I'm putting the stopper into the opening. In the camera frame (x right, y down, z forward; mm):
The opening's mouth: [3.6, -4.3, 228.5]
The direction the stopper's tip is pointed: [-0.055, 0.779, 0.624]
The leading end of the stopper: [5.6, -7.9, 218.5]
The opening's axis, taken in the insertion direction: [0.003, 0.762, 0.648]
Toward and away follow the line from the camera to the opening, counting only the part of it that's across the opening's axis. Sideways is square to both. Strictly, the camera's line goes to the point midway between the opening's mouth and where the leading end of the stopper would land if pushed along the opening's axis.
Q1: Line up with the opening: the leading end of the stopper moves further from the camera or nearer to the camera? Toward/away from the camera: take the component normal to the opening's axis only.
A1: further
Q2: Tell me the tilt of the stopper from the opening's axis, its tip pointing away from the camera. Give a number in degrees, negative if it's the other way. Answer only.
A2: -2
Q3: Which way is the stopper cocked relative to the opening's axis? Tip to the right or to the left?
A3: left
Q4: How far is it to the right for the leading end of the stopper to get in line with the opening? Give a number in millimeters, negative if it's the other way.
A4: -2.2
